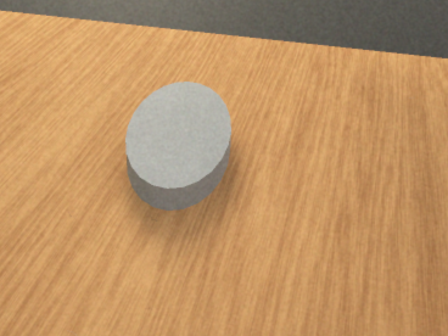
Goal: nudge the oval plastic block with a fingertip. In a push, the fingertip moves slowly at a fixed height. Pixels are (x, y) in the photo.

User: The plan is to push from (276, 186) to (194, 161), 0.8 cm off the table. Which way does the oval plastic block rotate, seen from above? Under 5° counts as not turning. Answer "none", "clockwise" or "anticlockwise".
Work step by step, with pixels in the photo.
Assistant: In the photo, it goes mostly left.
The center of mass is at (179, 137).
The push's line passes below the center of mass.
Pushing left, below the center of mass, turns it clockwise.
Answer: clockwise
